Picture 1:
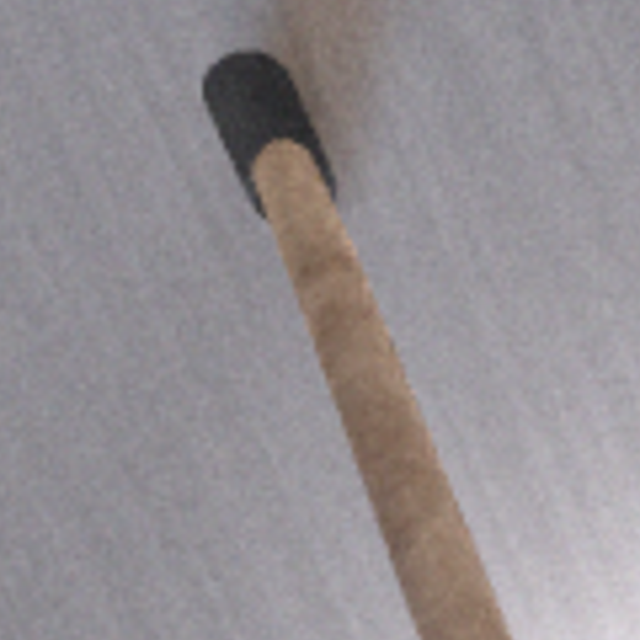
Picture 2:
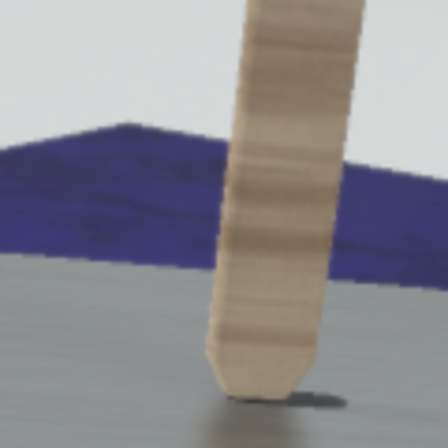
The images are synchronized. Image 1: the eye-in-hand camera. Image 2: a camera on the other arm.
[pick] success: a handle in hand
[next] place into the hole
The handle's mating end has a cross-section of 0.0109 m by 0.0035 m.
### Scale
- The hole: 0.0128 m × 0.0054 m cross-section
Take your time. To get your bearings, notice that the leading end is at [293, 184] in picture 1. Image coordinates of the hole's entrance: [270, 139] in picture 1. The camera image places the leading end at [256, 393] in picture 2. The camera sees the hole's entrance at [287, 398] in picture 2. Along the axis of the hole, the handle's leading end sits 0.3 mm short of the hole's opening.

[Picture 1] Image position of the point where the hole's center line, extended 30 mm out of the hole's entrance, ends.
[282, 458]

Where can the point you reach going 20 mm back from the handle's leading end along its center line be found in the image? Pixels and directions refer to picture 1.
[363, 367]

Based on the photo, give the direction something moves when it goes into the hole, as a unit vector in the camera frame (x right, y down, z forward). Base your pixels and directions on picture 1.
[-0.02, -0.46, 0.89]

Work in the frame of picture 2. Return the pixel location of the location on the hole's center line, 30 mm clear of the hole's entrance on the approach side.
[321, 99]

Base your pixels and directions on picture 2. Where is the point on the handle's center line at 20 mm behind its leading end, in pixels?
[280, 206]

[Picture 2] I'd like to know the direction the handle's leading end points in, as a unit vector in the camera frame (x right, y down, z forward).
[-0.13, 0.88, 0.46]

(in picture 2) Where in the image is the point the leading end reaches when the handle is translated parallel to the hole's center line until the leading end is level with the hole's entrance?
[255, 396]

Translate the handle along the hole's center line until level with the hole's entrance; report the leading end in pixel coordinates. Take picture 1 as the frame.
[293, 181]

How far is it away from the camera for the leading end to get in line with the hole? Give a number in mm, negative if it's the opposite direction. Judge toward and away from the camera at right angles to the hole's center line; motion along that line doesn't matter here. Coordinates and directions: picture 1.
-3.0

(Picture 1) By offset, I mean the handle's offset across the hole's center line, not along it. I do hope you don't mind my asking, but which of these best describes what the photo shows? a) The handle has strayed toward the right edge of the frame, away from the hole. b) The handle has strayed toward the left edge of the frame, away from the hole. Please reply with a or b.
a

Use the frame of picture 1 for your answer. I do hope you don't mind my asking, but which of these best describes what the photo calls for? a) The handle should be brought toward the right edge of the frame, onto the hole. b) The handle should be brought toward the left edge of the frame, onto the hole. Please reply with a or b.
b

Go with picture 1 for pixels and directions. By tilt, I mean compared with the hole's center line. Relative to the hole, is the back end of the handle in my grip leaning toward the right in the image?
Yes

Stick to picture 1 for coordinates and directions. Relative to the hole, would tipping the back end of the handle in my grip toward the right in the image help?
No

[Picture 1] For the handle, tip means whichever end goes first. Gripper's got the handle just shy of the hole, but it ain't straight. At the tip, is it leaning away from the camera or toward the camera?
Away

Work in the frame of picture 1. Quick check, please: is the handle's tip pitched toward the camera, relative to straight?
No

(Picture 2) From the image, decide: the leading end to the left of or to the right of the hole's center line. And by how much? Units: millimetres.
3.2 mm left

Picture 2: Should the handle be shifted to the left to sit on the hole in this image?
No
